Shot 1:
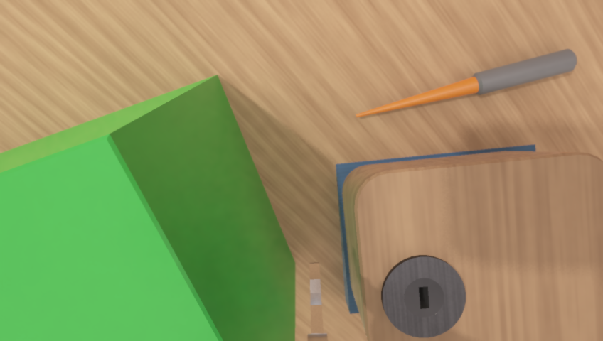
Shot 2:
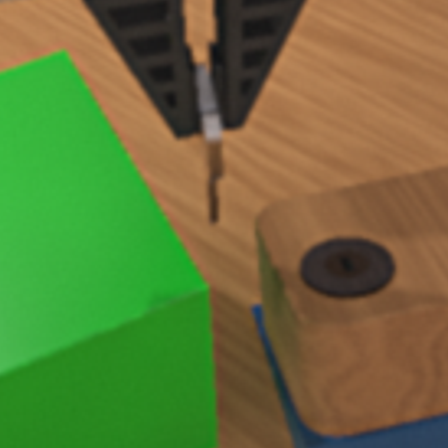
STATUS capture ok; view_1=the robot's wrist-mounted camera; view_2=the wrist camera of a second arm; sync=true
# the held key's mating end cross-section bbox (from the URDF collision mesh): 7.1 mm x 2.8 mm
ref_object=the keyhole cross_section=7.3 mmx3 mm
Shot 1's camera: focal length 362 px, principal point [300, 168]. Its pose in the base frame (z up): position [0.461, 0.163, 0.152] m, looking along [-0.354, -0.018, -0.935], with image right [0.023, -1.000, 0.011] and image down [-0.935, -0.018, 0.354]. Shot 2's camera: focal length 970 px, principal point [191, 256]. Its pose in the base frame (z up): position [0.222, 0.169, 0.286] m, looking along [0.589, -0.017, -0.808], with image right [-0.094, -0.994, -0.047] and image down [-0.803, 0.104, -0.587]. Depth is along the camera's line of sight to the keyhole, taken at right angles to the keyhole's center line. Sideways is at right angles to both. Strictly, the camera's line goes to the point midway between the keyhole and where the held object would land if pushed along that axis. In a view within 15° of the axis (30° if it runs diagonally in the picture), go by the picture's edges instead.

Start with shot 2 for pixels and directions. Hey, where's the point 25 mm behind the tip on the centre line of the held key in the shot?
[209, 167]
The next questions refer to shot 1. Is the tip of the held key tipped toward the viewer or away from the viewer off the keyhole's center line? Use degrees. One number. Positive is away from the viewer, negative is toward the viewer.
-20
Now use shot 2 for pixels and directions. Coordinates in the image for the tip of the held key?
[213, 219]
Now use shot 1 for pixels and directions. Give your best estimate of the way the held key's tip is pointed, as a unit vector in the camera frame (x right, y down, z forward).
[0.01, -0.41, 0.91]
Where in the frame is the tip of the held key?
[314, 265]
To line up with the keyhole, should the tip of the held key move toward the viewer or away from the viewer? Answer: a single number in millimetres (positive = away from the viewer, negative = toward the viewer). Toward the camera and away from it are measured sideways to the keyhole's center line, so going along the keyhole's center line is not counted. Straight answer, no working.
28.9
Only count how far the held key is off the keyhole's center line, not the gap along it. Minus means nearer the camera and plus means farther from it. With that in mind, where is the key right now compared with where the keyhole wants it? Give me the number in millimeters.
-28.9 mm
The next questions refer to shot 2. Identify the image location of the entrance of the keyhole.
[346, 264]
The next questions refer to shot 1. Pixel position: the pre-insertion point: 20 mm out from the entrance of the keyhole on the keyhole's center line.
[447, 327]
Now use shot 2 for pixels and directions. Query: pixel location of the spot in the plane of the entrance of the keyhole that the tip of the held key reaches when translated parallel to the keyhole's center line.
[217, 252]
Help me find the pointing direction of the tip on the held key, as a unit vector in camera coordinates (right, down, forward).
[0.06, 0.53, 0.84]
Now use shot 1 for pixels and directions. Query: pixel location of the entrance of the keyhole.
[424, 297]
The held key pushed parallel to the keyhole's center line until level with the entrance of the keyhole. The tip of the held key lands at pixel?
[313, 253]
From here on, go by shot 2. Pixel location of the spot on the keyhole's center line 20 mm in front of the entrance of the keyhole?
[345, 206]
